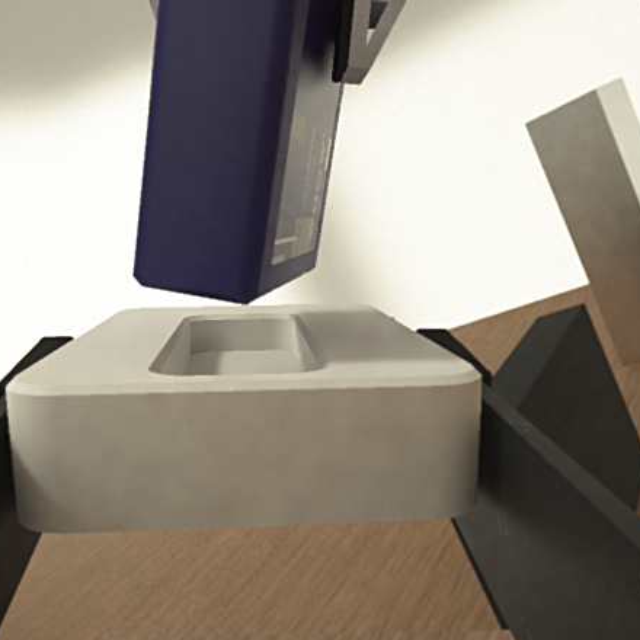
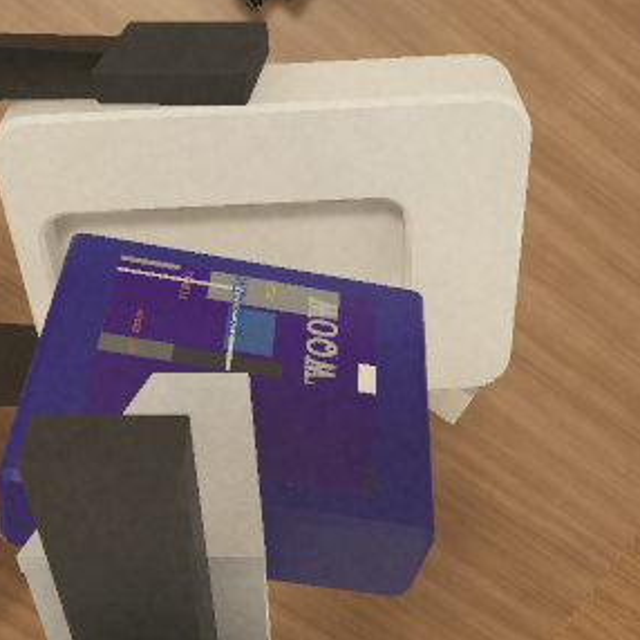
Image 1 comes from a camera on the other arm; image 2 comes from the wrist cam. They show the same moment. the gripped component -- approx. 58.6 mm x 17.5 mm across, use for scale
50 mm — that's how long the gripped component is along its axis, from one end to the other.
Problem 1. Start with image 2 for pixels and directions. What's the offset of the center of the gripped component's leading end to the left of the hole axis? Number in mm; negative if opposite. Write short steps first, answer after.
Leading end at [245, 296], hole at [228, 265]
Gap along the axis ≈ 9.6 mm
Pushed straight in, it lands at [247, 266]
Its miss has a component of 19.1 px to the right
Scale that way ≈ 5.67 px/mm
Offset = 19.1 / 5.67 = 3.4 mm
Answer: -3.4
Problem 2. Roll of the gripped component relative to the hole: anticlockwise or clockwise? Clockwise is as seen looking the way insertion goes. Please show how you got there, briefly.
Across its leading end, its midline runs from [78, 267] to [406, 323]
Matched to the hole, that would run from [82, 297] to [412, 294]
So it's rolled about 14° clockwise
Answer: clockwise
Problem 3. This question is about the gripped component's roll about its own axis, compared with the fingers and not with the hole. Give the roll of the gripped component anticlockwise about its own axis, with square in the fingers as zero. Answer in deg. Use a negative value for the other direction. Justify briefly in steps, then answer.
Across its leading end, its midline runs from [78, 267] to [406, 323]
Square in the fingers, that would run from [80, 292] to [411, 300]
So it's rolled about 11° clockwise
Answer: -11
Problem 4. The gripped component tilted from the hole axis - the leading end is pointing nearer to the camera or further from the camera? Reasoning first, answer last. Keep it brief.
Leading end at [245, 296]
10 mm back along its center line: [240, 337]
If it were straight, that would be at [243, 330]
The difference has a component of 8.3 px further from the camera
At about 5.05 px/mm, that's 8.3 / 5.05 = 1.6 mm
Its back end leans asin(1.6 / 10) = 9° that way, so its leading end points nearer to the camera
Answer: nearer
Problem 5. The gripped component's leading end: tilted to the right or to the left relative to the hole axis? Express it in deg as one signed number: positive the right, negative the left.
+2
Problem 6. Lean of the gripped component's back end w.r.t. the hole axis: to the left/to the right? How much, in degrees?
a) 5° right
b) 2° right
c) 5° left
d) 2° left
d
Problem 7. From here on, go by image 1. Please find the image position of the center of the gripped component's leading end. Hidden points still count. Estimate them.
[242, 277]
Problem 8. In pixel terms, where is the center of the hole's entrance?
[241, 336]
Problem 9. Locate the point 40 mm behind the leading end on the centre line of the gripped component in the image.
[275, 24]
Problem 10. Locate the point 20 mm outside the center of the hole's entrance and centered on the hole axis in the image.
[238, 214]
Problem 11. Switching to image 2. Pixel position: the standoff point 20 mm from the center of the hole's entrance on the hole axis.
[222, 330]
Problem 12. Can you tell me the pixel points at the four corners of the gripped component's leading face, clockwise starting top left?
[78, 232], [418, 291], [395, 353], [77, 300]
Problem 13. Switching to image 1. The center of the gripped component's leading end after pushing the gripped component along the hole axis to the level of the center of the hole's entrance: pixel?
[243, 333]
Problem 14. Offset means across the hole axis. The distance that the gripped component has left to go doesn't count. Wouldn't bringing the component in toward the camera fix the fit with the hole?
Yes
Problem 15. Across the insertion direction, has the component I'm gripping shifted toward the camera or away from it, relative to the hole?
It has shifted away from the camera.
